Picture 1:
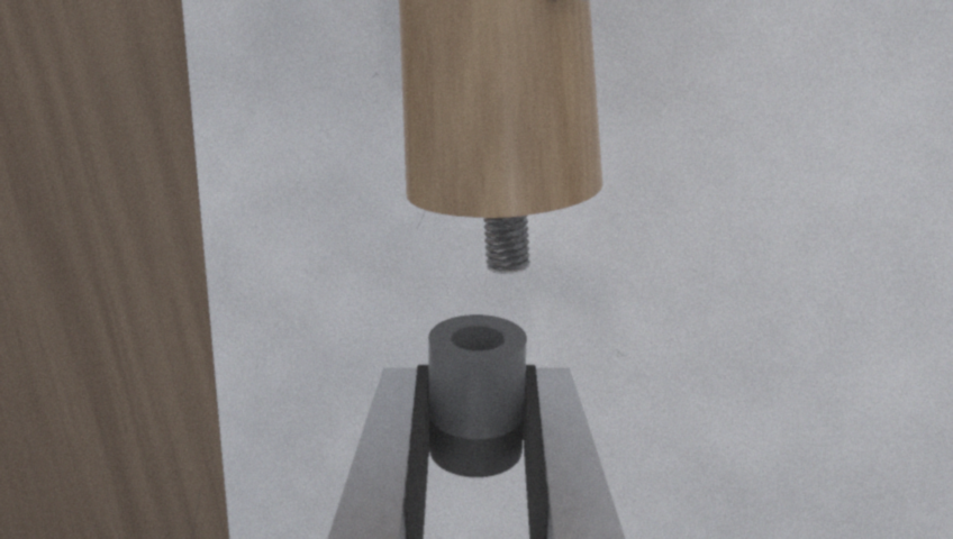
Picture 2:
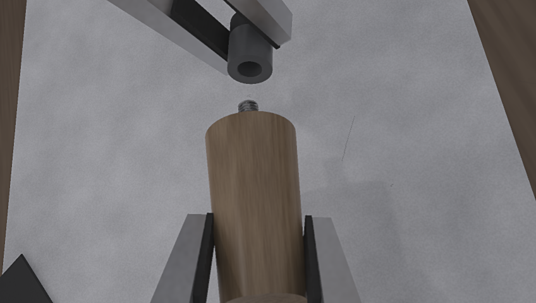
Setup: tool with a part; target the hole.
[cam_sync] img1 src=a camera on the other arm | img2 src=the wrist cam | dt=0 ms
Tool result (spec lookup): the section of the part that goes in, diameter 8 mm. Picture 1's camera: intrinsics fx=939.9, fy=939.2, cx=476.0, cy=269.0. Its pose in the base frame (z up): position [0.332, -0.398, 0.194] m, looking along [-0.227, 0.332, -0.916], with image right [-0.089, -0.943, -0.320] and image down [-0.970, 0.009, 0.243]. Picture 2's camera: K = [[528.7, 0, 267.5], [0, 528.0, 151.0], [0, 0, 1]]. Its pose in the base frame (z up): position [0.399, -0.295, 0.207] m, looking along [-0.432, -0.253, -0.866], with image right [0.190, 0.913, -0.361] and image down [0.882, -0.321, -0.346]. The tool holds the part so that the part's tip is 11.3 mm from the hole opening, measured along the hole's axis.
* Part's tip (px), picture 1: (508, 266)
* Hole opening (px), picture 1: (477, 336)
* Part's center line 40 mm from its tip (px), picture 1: (495, 36)
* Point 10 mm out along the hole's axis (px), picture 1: (478, 286)
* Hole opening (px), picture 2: (249, 70)
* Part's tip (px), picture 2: (248, 105)
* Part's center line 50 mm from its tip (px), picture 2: (257, 225)
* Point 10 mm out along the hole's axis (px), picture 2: (249, 90)
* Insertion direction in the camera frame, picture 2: [0.01, -0.86, 0.51]
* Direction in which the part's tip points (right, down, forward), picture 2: [-0.08, -0.85, 0.51]
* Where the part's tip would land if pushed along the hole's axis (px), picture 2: (249, 82)
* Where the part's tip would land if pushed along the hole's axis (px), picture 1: (506, 323)
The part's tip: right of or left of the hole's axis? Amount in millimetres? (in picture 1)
Right, 5 mm
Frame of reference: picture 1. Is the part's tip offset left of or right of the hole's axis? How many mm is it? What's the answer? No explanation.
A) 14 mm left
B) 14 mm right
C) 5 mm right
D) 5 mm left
C
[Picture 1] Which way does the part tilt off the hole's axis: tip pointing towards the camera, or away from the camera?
Towards
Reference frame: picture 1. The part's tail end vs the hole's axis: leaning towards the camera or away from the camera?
Away
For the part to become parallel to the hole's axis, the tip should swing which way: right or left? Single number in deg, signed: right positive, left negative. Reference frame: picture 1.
-4
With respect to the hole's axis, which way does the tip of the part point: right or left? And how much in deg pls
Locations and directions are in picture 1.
Right, 4°
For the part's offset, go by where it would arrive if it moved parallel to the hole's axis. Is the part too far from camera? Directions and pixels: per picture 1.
Yes
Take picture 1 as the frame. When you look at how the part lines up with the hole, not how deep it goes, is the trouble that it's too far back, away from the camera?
Yes
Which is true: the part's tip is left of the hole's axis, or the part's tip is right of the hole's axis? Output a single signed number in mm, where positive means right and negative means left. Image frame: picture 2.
0
